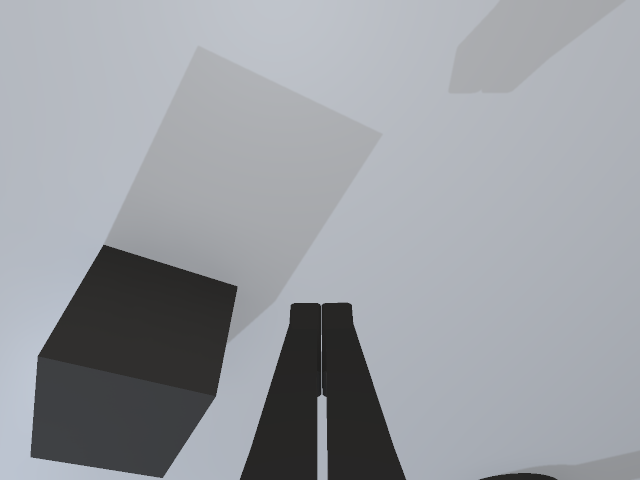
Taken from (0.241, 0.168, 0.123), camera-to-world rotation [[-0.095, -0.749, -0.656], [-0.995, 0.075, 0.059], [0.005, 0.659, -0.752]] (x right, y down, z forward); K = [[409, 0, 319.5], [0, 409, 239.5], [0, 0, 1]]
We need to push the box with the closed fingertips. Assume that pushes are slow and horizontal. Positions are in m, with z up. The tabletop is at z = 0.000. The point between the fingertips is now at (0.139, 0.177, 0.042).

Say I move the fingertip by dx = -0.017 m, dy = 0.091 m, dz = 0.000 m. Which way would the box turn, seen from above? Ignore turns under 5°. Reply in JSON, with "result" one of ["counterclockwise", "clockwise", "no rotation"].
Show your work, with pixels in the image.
The push goes from (321, 315) to (70, 362).
In the image, it goes mostly left.
The center of mass is at (135, 370). Projected to the push's height, it's at (122, 406).
The push's line passes above the center of mass.
Pushing left, above the center of mass, turns it counterclockwise.
Answer: {"result": "counterclockwise"}

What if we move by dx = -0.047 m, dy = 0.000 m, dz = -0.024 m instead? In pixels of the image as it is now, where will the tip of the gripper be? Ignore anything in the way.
(331, 340)

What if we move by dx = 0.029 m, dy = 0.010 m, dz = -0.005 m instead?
(276, 237)

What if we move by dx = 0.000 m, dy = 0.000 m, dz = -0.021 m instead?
(320, 268)
